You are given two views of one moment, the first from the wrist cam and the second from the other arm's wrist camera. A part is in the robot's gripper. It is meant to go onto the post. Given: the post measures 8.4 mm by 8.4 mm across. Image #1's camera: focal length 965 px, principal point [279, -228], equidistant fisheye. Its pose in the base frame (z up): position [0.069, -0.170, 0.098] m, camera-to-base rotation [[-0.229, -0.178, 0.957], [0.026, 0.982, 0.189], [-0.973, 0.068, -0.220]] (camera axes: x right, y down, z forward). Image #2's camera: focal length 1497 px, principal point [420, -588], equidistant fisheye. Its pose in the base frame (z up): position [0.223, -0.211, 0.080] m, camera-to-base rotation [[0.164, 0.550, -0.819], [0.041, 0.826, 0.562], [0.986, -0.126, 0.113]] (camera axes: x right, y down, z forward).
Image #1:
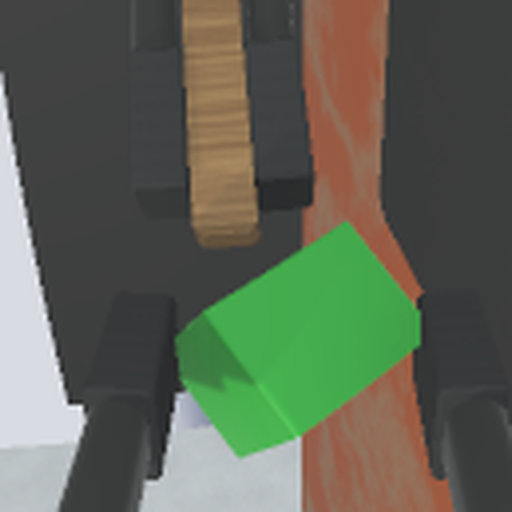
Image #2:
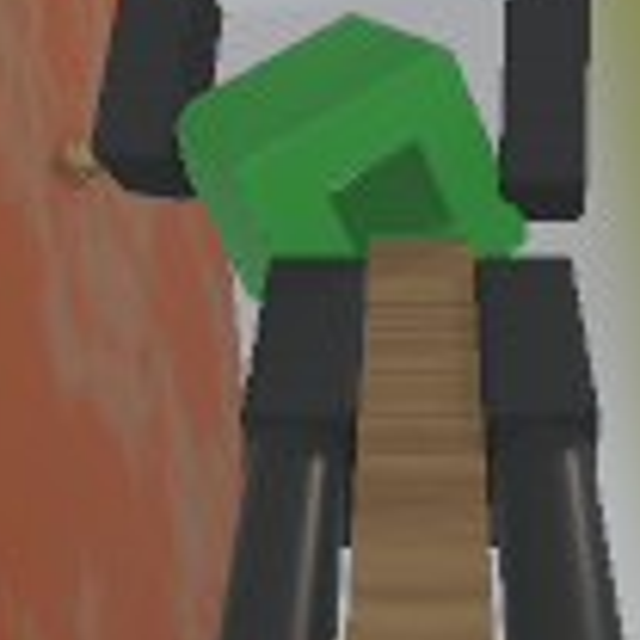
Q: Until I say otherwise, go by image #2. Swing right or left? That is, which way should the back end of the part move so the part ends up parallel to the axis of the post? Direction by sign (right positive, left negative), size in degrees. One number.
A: 30
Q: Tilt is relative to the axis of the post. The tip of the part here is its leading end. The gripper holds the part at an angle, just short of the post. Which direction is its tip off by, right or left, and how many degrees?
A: Right, 30 degrees
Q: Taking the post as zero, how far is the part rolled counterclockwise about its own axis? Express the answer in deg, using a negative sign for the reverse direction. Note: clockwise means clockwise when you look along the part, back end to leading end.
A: -20
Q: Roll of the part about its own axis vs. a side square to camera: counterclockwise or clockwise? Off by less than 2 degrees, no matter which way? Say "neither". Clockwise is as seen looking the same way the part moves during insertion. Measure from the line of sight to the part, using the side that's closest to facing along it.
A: counterclockwise
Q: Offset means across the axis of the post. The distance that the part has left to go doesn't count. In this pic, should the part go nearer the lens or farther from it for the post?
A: Farther
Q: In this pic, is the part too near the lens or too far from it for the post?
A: Too near
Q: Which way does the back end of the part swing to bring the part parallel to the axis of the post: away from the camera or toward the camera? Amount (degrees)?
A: toward, 12 degrees
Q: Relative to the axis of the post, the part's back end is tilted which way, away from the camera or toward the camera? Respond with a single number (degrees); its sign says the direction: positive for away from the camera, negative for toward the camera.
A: 12
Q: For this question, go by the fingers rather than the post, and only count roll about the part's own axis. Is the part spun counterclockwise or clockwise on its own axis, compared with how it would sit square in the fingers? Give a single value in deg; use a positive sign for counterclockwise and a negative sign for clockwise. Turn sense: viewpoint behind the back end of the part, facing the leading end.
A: -25
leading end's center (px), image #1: [250, 289]
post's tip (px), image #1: [228, 240]
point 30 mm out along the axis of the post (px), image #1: [246, 461]
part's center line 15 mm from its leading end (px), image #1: [320, 381]
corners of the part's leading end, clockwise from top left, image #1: [157, 351], [202, 311], [349, 217], [288, 271]
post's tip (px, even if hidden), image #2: [420, 267]
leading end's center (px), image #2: [392, 209]
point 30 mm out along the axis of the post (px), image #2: [420, 114]
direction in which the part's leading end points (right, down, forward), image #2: [0.50, -0.17, -0.85]
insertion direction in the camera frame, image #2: [0.00, 0.00, -1.00]
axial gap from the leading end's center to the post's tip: 7.4 mm
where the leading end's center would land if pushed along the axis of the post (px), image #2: [391, 251]
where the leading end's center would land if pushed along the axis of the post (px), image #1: [245, 235]
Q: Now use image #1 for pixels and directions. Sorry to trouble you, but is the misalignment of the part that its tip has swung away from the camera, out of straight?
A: No
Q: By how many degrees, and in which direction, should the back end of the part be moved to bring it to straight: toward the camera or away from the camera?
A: 10°, toward the camera
